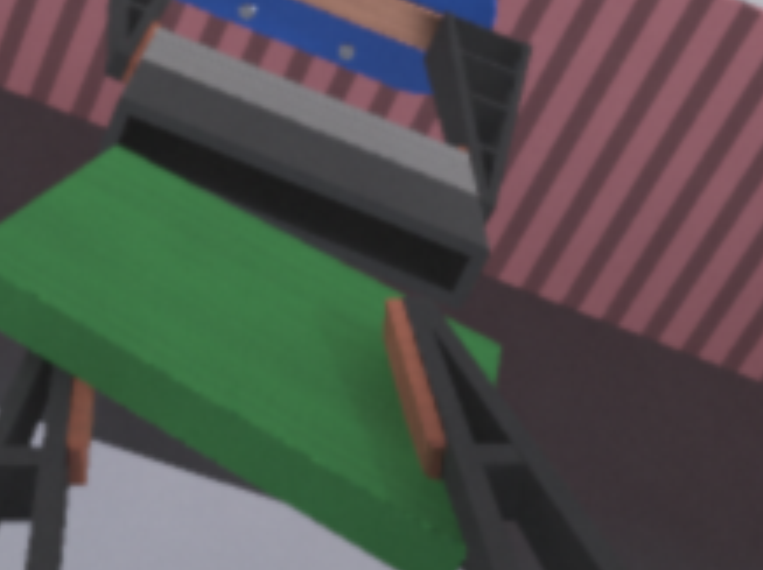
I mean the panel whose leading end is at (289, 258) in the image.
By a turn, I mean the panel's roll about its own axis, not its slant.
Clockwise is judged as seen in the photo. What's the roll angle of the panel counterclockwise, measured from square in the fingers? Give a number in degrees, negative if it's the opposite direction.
-21
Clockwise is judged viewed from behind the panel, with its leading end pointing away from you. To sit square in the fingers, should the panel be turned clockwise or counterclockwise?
Counterclockwise
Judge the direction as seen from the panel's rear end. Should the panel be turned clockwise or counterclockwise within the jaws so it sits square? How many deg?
21 degrees counterclockwise
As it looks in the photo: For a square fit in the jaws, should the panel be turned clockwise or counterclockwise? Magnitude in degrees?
21 degrees counterclockwise
